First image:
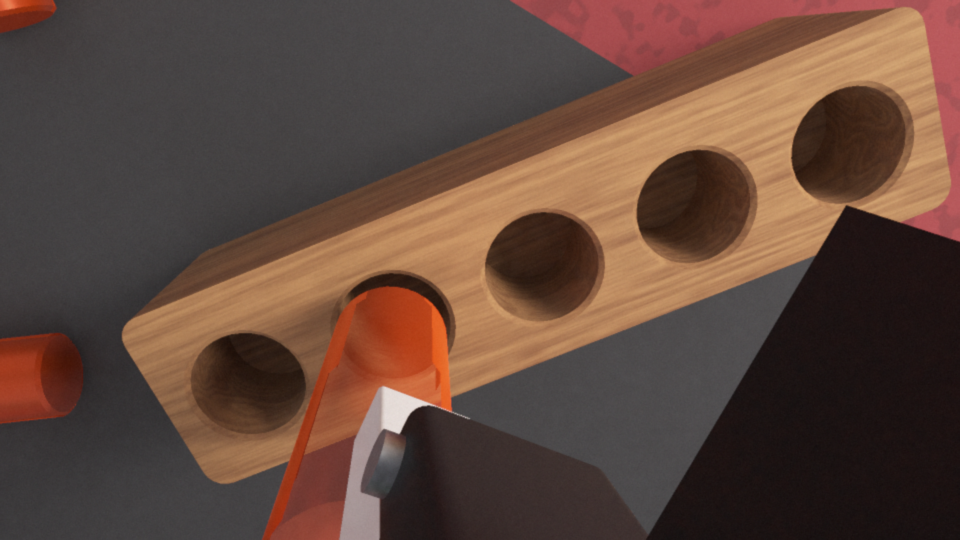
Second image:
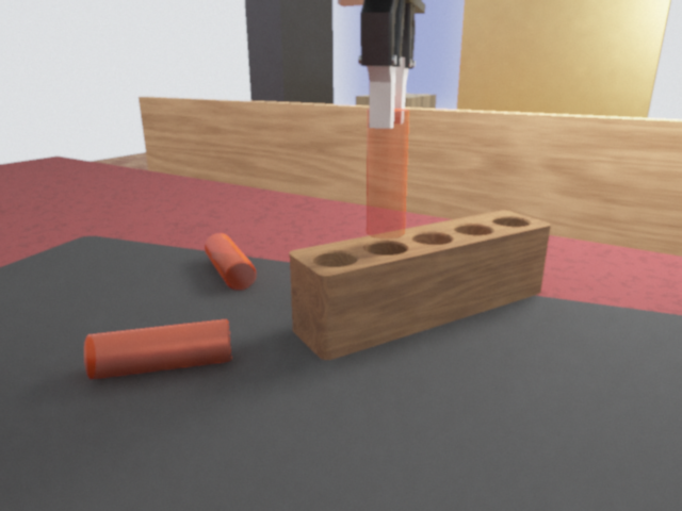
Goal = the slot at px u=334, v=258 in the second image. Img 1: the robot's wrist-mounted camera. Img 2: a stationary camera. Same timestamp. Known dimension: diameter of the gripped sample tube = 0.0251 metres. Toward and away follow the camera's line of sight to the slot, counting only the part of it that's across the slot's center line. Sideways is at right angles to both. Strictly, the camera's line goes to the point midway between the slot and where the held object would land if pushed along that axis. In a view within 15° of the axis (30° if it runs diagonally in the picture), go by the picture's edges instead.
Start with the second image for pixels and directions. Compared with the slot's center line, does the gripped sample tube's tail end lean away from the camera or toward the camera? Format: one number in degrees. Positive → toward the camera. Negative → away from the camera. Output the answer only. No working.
-1
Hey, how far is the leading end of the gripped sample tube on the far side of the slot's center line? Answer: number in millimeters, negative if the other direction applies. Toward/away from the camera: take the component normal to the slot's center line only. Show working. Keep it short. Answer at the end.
The second image: leading end at [385, 233], slot at [334, 258]
The first image: leading end at [391, 337], slot at [247, 387]
Let g be the gap along the axis, d the offset away from the second image's camera, and s the offset to the right in the second image
s ≈ 31.9 mm
In the second image it looks 15.6 mm out along the axis: 0.93 g + 0.36 d - 0.02 s = 15.6
In the first image it looks -22.5 mm out along the axis: 0.51 g - 0.82 d - 0.28 s = -22.5
Solving: g = 8.9 mm, d = 22.1 mm
Final answer: 22.1
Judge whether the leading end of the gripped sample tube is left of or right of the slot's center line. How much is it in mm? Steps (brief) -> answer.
Leading end at [385, 233], slot at [334, 258]
Gap along the axis ≈ 8.9 mm
Pushed straight in, it lands at [385, 246]
Its miss has a component of 50.2 px right
Scale that way ≈ 1.57 px/mm
Offset = 50.2 / 1.57 = 32.0 mm
Final answer: 32.0 mm right
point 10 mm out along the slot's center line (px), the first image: [236, 407]
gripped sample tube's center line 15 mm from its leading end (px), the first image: [387, 365]
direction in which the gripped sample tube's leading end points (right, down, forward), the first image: [-0.07, -0.29, 0.95]
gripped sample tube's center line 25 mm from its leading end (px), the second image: [386, 196]
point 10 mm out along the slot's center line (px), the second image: [334, 243]
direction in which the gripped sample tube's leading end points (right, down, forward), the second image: [0.01, 0.94, 0.34]
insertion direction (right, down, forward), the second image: [0.00, 0.94, 0.35]
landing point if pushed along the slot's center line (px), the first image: [392, 322]
